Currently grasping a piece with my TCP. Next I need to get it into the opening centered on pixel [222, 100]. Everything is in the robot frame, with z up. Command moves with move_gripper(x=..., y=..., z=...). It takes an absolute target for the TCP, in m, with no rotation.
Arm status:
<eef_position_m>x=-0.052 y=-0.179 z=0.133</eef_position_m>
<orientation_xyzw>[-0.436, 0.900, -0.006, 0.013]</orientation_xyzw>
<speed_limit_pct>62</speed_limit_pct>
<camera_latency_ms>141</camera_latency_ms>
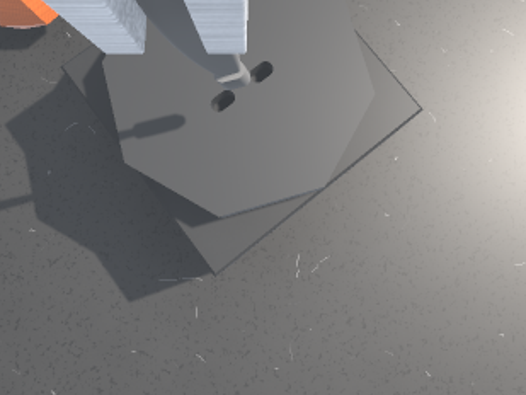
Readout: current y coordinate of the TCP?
-0.179

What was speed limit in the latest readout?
62%

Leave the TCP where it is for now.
move_gripper(x=-0.052, y=-0.179, z=0.133)
